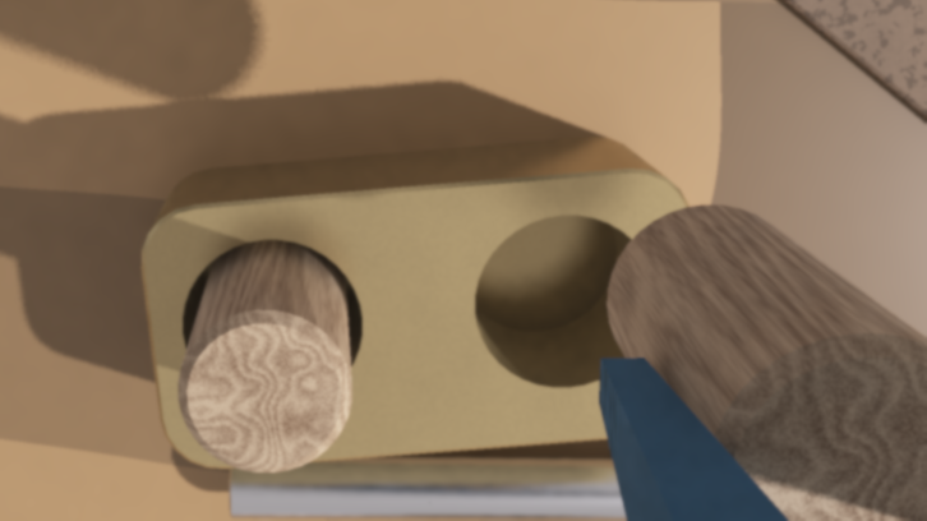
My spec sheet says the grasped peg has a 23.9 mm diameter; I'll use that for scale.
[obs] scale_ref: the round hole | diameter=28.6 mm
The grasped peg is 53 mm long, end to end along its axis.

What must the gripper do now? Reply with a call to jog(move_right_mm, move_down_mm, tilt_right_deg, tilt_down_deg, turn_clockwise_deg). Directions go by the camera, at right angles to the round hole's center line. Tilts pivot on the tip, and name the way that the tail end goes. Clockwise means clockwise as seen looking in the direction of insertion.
jog(-8.6, 13.9, 4, 3, 0)
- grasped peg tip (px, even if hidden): (703, 297)
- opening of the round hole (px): (565, 302)
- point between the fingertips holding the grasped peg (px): (766, 372)
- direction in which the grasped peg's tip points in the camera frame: [0.08, -0.18, 0.98]
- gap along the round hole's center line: 38.4 mm
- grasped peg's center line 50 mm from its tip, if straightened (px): (896, 492)
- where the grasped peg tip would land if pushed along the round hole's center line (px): (625, 217)
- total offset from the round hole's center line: 16.3 mm
